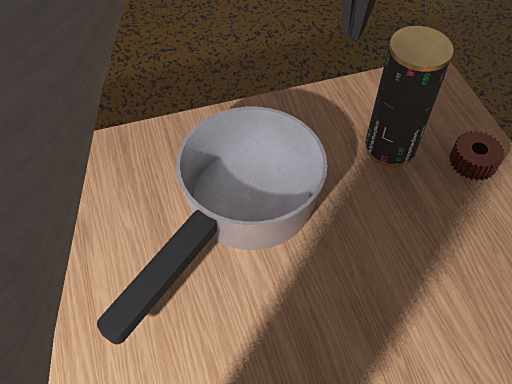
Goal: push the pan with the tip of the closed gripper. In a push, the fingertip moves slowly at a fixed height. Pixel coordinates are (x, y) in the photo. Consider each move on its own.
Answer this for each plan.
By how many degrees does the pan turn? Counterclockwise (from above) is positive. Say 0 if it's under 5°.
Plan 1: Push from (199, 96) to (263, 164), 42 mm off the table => -21
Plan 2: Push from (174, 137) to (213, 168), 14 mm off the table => 0
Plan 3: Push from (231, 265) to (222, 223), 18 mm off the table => -16
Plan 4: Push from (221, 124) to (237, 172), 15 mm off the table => 0
